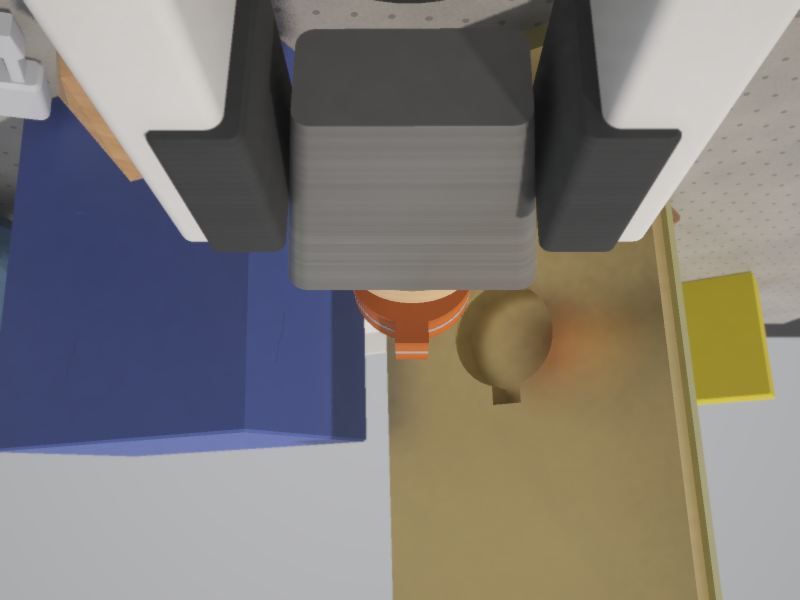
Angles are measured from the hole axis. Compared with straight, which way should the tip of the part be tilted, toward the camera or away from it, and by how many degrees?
Toward the camera, 25°

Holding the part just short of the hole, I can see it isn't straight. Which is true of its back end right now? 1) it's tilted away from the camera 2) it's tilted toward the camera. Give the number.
2

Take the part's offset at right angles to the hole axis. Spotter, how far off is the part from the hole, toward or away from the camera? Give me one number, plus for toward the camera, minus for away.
-7.8 mm

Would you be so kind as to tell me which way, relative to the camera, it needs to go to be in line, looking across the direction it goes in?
Toward the camera

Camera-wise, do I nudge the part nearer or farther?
nearer

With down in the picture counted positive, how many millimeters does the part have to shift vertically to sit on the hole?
1.8 mm

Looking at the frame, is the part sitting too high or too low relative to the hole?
Too high

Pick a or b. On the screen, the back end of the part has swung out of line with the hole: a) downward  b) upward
b

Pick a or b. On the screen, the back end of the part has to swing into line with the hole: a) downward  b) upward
a
